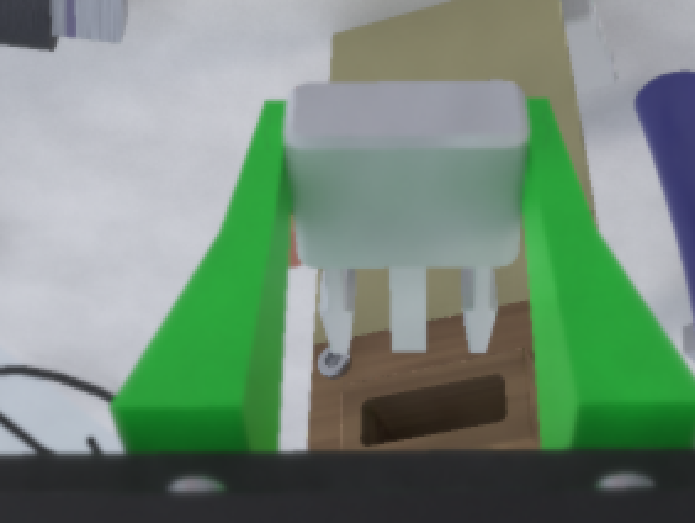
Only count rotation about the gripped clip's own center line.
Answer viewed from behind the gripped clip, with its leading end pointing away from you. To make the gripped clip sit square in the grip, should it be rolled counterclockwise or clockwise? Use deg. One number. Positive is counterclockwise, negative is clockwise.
0.0
